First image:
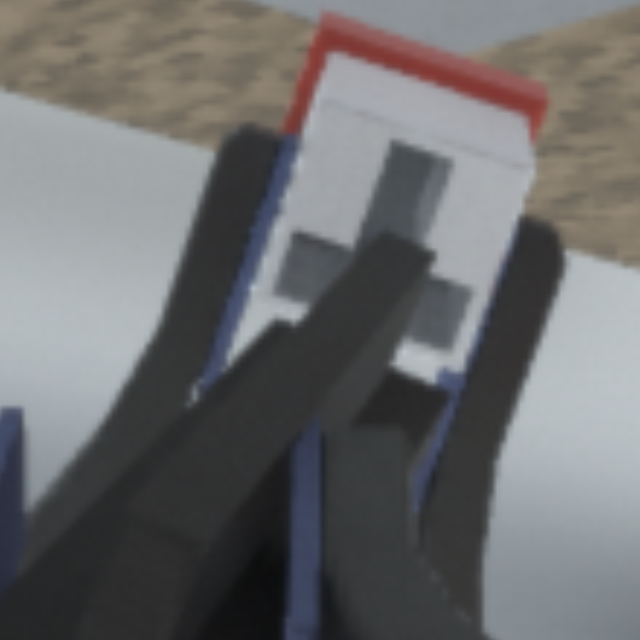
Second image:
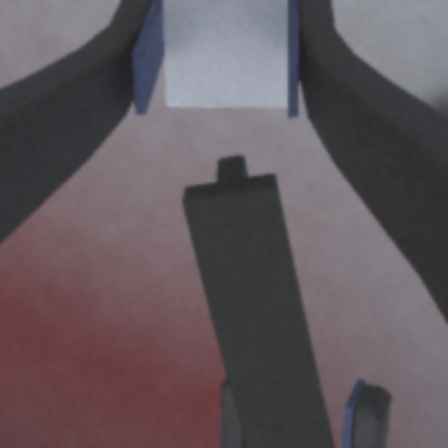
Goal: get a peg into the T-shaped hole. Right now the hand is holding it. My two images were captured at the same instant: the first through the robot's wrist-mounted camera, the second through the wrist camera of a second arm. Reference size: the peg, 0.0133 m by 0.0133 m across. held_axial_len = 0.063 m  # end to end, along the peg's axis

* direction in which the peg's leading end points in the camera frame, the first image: [0.22, -0.09, 0.97]

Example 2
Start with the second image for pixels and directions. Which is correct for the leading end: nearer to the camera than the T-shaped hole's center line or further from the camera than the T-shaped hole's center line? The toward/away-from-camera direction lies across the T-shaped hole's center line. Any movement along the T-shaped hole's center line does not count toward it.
nearer

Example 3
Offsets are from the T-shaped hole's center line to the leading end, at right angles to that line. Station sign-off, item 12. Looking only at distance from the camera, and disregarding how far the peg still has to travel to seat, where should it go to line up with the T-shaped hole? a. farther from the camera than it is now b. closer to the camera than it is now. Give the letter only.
a
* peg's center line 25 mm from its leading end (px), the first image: (298, 424)
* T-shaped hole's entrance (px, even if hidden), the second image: (230, 88)
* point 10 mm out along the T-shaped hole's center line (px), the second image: (231, 151)
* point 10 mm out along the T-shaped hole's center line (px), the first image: (390, 275)
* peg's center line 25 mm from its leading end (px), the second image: (261, 312)

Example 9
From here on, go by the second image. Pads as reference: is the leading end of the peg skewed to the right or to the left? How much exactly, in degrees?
left, 12°
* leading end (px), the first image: (376, 325)

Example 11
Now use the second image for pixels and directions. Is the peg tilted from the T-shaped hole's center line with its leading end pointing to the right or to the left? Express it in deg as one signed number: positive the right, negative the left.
-10

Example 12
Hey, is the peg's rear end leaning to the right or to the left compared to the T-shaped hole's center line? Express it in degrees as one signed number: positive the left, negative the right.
-10
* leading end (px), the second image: (229, 172)
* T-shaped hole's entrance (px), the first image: (392, 237)
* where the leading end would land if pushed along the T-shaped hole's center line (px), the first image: (379, 277)
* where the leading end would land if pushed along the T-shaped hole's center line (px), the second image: (227, 95)
